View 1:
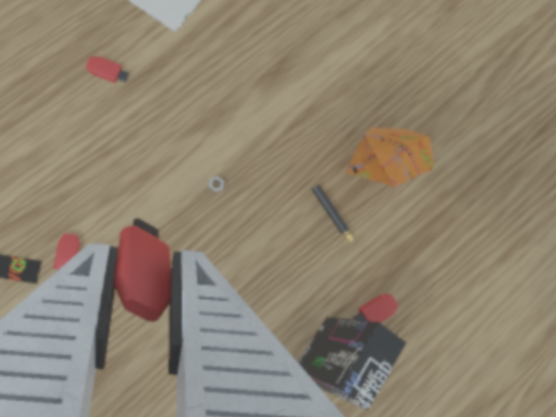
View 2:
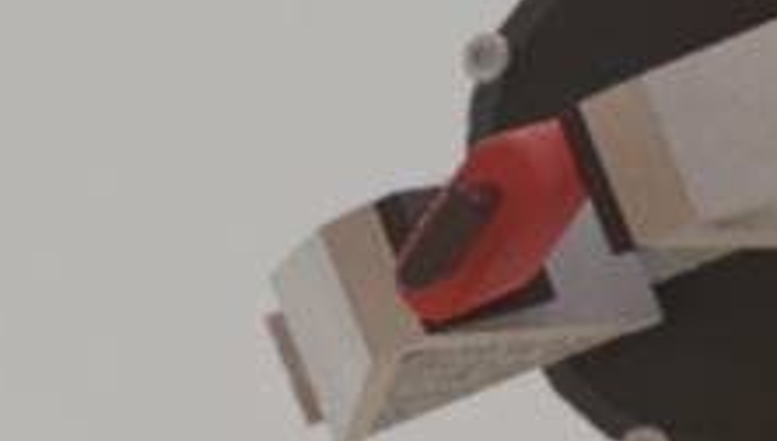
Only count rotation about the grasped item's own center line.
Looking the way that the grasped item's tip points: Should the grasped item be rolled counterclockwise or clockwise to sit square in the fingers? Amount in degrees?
counterclockwise, 31.3°
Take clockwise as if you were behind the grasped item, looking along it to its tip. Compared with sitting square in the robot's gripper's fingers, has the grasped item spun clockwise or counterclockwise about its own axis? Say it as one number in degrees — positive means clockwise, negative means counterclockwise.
31.3
